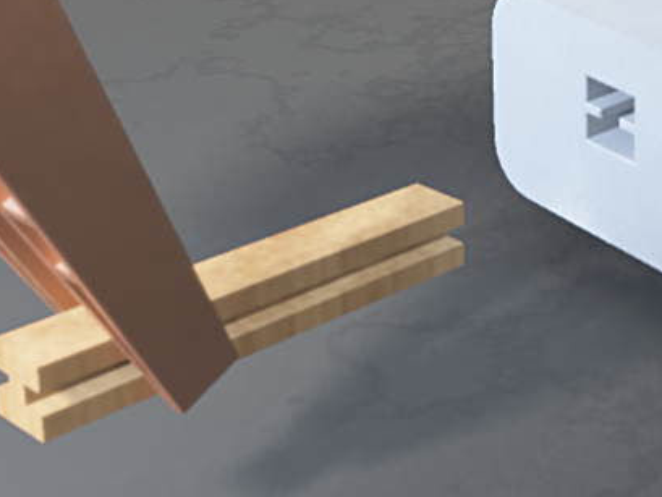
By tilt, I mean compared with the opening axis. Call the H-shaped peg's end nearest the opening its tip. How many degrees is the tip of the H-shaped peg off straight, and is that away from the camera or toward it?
7°, away from the camera
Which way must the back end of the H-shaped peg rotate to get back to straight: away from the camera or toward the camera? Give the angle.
Away from the camera, 7°
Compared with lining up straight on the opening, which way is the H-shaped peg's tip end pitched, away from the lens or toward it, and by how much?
Away from the lens, 7°
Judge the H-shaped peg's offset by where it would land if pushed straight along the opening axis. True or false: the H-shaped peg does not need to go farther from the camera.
True
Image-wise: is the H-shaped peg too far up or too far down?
Too far down
